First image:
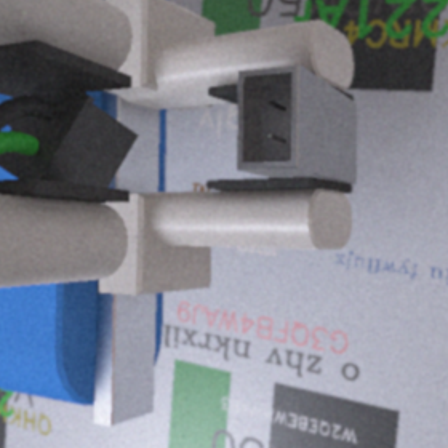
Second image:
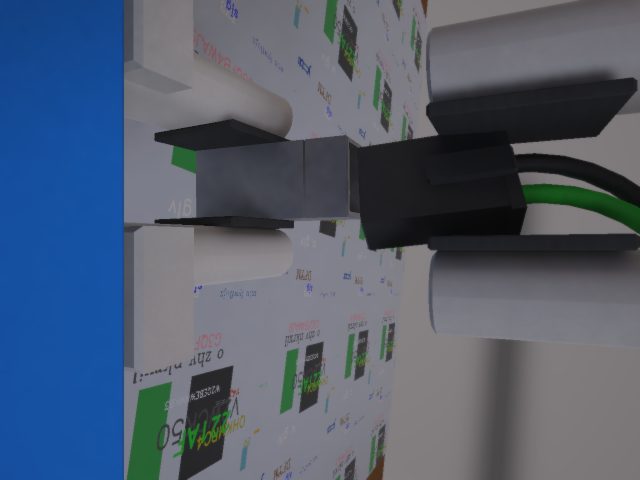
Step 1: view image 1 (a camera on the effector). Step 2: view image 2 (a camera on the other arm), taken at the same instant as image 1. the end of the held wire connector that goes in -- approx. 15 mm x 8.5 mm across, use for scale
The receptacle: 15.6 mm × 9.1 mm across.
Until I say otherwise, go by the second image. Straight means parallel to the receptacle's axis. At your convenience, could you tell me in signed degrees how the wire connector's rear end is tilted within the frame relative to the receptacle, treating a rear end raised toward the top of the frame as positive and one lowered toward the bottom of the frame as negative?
+4°

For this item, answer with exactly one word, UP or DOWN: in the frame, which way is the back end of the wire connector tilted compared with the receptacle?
UP

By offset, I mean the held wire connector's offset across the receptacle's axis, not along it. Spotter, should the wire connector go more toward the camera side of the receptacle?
No

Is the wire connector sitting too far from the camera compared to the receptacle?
No

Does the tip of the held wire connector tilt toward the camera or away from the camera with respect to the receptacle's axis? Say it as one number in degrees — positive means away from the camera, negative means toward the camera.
-11

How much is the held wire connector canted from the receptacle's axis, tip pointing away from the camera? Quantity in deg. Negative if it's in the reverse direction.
-11

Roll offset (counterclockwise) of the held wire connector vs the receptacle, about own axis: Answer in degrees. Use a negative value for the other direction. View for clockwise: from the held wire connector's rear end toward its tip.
-29

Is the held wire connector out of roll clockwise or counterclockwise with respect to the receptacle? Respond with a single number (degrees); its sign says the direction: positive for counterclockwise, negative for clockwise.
-29

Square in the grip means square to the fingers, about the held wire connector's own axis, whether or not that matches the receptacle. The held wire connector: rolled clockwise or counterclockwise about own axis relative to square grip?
clockwise
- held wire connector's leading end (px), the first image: (100, 160)
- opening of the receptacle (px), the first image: (266, 118)
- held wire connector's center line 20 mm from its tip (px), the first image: (49, 134)
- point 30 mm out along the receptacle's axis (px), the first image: (190, 85)
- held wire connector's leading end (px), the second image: (362, 198)
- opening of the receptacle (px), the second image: (355, 179)
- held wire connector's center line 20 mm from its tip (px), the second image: (489, 182)
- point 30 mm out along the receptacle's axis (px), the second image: (493, 170)
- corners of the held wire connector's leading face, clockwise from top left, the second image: (356, 147), (364, 178), (368, 250), (360, 223)
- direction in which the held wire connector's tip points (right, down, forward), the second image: [-0.97, 0.11, 0.21]
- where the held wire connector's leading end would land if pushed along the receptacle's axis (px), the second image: (306, 201)
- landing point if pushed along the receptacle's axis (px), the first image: (129, 165)

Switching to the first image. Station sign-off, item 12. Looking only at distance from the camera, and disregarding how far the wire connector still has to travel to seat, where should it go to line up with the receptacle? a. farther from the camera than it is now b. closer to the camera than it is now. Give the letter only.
b

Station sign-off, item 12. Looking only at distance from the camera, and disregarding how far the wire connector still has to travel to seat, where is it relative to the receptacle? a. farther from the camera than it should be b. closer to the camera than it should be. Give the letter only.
a
